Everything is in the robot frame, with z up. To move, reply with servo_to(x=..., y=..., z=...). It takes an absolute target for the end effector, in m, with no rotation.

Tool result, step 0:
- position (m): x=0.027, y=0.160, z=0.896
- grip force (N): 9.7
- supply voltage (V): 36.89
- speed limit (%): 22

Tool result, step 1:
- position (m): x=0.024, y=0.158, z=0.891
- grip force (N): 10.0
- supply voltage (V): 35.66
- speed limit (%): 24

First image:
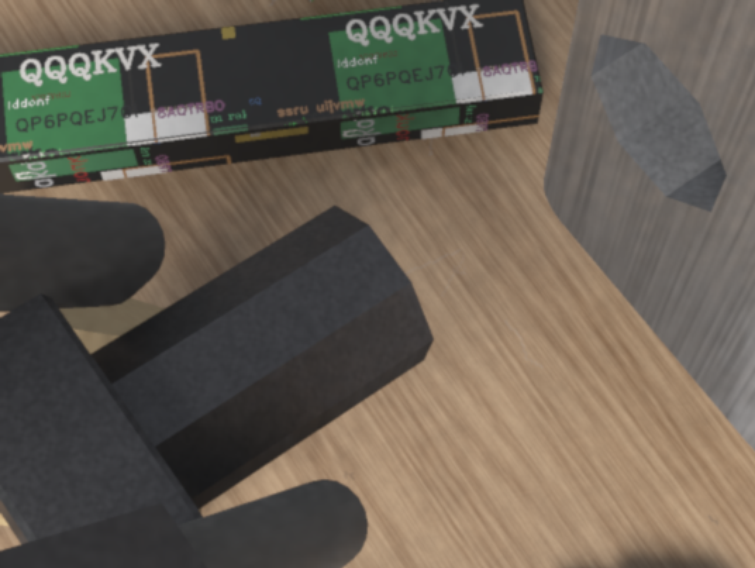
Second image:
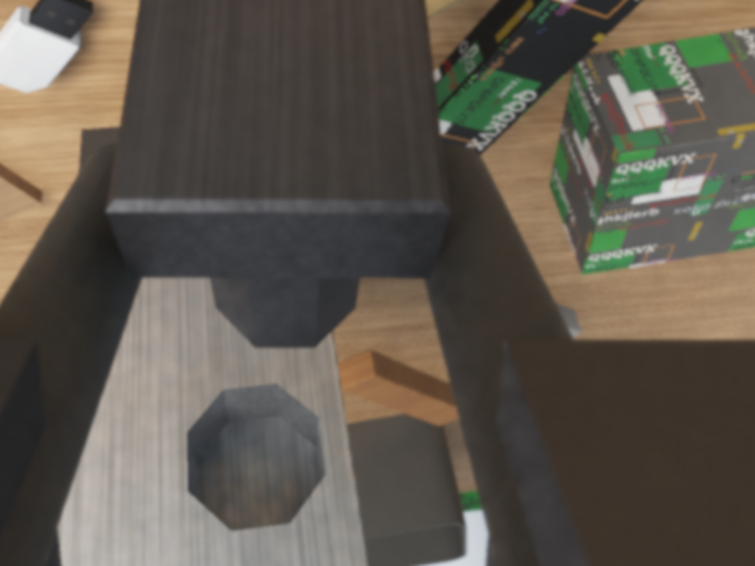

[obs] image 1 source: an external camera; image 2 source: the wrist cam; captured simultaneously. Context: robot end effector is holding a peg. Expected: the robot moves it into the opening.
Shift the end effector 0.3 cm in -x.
servo_to(x=0.021, y=0.158, z=0.891)
